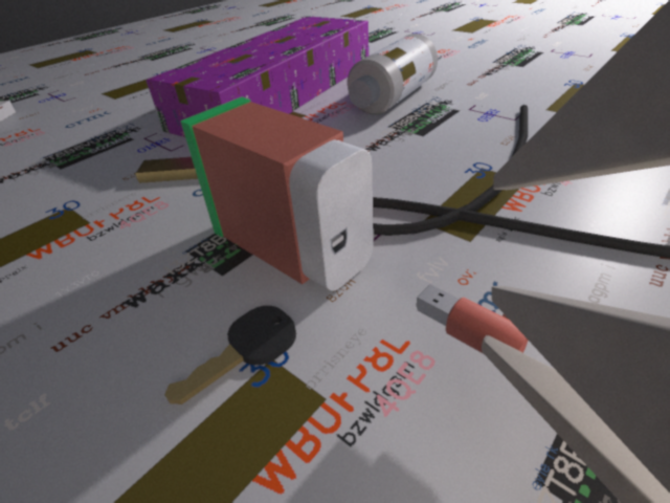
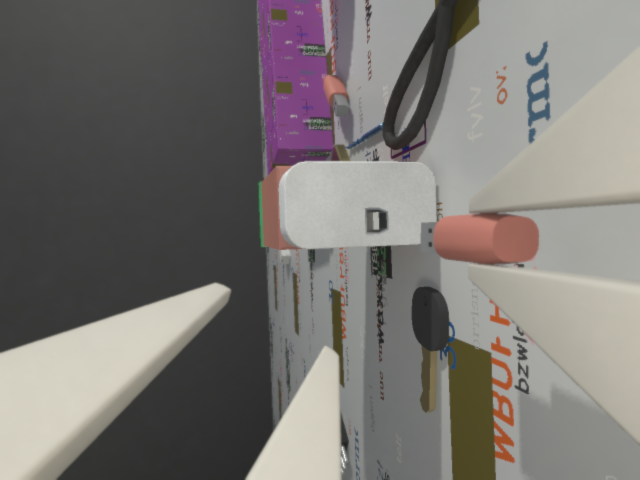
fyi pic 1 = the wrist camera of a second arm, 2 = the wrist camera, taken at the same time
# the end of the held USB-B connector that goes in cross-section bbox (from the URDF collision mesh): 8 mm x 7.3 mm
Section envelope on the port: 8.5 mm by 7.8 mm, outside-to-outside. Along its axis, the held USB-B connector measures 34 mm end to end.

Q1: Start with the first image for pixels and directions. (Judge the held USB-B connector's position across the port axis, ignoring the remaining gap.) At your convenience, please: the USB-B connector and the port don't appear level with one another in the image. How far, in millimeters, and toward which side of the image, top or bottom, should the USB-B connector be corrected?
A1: Toward the top, 4 mm
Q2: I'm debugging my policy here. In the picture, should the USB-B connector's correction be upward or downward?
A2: Upward
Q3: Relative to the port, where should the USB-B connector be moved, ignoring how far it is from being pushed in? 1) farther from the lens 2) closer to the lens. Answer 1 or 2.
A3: 1
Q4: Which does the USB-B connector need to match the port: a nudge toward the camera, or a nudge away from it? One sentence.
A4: It needs a nudge away from the camera.
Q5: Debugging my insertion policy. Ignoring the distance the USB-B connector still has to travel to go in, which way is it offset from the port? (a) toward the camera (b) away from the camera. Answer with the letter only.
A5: a
